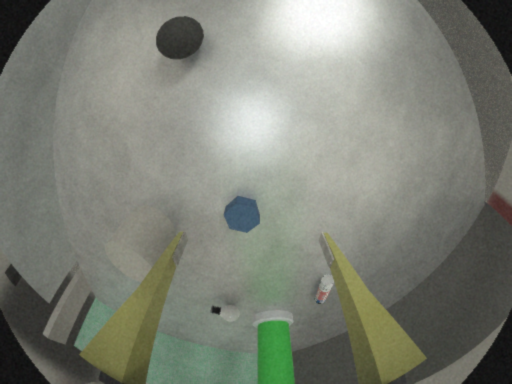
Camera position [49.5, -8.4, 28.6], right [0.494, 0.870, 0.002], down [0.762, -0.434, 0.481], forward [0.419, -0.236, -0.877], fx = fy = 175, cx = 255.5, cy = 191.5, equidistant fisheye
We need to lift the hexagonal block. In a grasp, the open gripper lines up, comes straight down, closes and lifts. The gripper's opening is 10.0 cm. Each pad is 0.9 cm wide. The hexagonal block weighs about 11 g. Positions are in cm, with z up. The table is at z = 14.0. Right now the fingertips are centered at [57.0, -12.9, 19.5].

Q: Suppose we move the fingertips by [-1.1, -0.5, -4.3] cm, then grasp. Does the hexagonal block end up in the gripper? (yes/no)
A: no
